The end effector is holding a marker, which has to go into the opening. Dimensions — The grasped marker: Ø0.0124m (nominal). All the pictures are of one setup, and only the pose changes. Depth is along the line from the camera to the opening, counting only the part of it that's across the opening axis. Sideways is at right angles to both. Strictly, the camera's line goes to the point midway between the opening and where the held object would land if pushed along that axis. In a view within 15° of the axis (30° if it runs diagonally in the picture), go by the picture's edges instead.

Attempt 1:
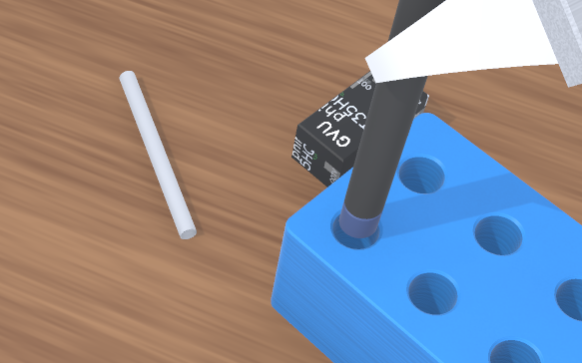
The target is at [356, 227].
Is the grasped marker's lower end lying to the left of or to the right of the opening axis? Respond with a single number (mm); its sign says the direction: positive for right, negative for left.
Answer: 0.0
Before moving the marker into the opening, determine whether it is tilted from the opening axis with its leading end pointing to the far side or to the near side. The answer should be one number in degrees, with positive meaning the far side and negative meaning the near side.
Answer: 0
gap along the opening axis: 2.3 mm

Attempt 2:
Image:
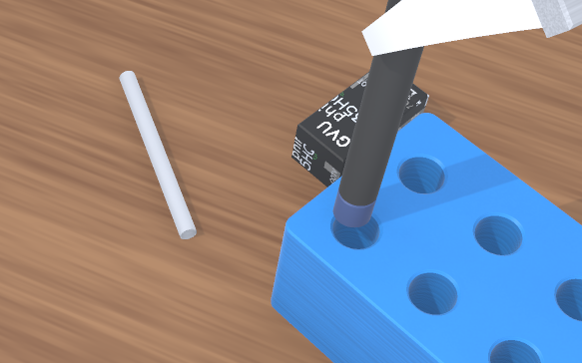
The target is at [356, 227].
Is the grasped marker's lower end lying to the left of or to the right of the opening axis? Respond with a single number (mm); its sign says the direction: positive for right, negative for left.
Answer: -2.8
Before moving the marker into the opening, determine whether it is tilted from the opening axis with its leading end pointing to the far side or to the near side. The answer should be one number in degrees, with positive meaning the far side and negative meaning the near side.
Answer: -5
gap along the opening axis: 0.6 mm

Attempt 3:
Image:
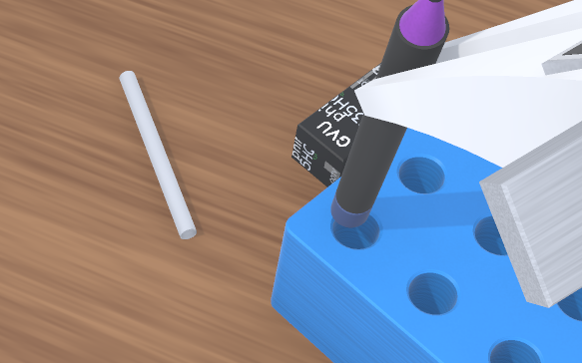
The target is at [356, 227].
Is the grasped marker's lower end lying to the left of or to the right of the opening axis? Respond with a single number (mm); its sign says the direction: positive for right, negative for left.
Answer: -3.7
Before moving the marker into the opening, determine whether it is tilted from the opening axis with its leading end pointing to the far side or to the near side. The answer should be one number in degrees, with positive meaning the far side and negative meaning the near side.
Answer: +10
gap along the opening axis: 3.2 mm

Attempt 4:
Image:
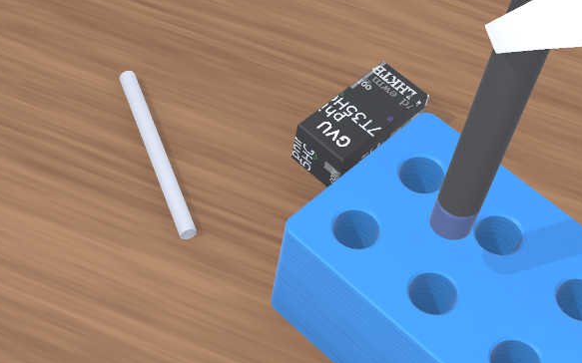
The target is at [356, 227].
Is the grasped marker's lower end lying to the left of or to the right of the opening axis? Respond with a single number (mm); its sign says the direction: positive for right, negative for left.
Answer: +26.3
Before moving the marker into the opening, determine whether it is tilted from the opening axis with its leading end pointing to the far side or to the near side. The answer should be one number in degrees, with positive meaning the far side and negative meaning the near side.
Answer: -3
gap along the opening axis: 28.7 mm

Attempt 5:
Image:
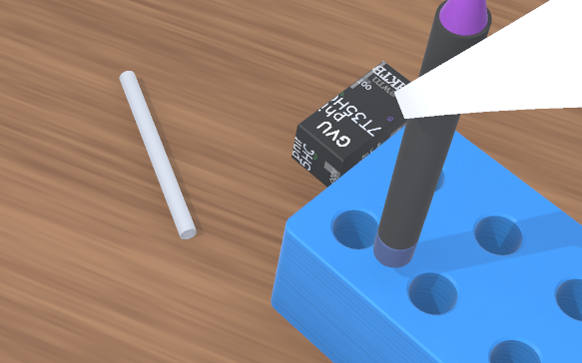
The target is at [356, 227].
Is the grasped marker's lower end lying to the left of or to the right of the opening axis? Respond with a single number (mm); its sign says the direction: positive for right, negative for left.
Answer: +13.2
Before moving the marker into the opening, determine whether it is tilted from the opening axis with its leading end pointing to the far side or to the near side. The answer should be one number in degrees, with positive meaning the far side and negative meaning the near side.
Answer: +3
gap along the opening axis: 8.8 mm

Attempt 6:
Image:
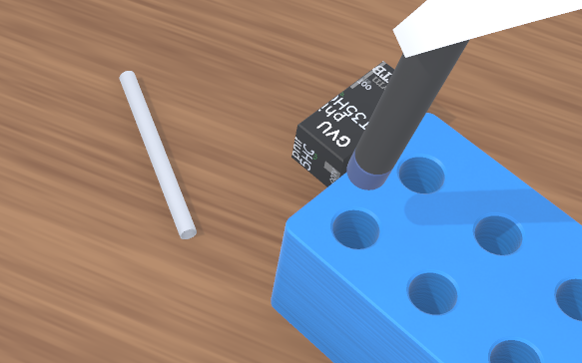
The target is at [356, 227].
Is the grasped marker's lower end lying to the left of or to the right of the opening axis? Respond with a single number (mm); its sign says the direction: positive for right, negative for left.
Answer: -2.0
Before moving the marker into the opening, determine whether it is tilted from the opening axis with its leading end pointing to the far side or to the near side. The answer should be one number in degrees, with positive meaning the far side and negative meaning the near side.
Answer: +10
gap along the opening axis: 29.3 mm

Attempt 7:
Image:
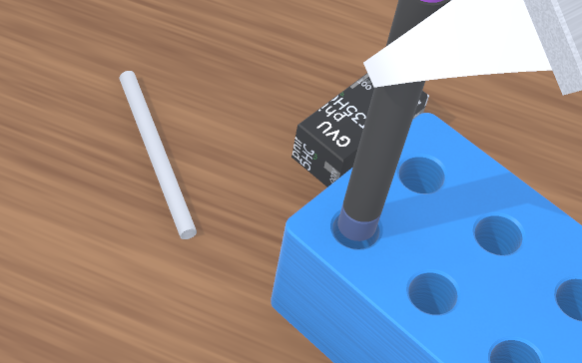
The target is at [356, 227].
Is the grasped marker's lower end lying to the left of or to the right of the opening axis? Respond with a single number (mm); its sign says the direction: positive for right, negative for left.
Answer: -0.1
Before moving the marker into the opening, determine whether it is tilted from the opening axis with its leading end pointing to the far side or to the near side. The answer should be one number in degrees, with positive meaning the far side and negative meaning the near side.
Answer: 0
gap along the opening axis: 0.5 mm
